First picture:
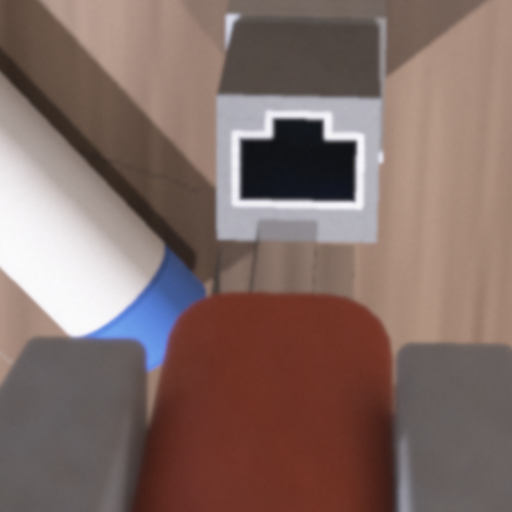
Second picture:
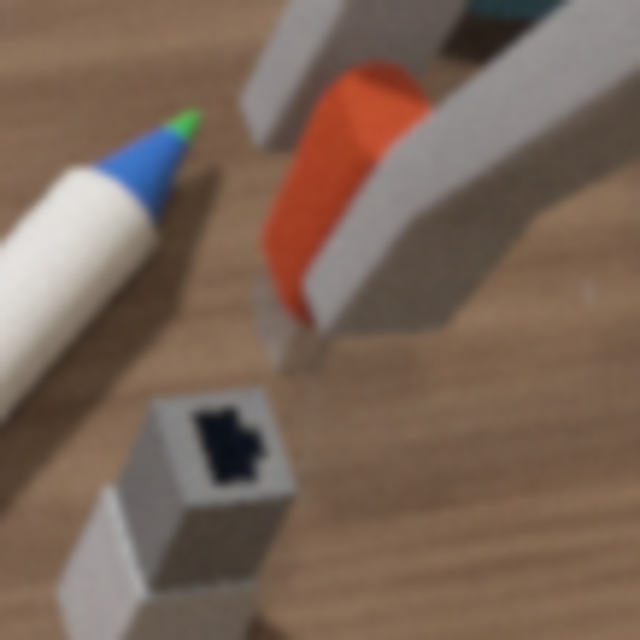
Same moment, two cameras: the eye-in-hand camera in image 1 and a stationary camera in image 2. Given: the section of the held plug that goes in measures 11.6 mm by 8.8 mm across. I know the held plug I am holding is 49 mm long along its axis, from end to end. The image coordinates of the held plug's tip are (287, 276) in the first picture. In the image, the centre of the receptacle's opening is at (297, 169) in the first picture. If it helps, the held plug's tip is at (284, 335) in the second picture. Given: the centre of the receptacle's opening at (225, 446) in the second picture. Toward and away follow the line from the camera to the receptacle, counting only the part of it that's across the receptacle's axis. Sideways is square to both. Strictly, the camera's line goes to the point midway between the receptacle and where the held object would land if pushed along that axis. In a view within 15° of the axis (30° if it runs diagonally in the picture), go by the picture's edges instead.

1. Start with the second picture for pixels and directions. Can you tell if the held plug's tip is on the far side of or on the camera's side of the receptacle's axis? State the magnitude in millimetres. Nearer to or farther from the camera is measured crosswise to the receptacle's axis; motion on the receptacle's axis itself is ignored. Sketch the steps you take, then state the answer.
The second picture: tip at (284, 335), receptacle at (225, 446)
The first picture: tip at (287, 276), receptacle at (297, 169)
Let g be the gap along the axis, d the offset away from the second picture's camera, and s the offset to the right in the second picture
s ≈ 0.8 mm
In the second picture it looks 15.9 mm out along the axis: 0.57 g + 0.82 d = 15.9
In the first picture it looks 9.3 mm out along the axis: 0.38 g - 0.51 d - 0.77 s = 9.3
Solving: g = 27.0 mm, d = 0.6 mm
Final answer: far side, 0.6 mm
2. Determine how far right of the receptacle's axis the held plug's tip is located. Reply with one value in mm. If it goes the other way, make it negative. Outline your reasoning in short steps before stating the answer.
Tip at (284, 335), receptacle at (225, 446)
Gap along the axis ≈ 27.0 mm
Pushed straight in, it lands at (232, 445)
Its miss has a component of 6.4 px right
Scale that way ≈ 7.7 px/mm
Offset = 6.4 / 7.7 = 0.8 mm
Final answer: 0.8
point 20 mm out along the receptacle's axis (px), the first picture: (290, 253)
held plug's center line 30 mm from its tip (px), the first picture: (270, 455)
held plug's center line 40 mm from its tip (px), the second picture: (370, 156)
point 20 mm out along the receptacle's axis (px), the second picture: (263, 366)
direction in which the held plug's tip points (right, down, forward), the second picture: [-0.14, 0.58, 0.80]
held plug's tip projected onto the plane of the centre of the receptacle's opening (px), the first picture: (298, 160)
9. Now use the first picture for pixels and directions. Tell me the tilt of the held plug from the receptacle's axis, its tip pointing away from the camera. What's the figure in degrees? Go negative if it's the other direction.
0
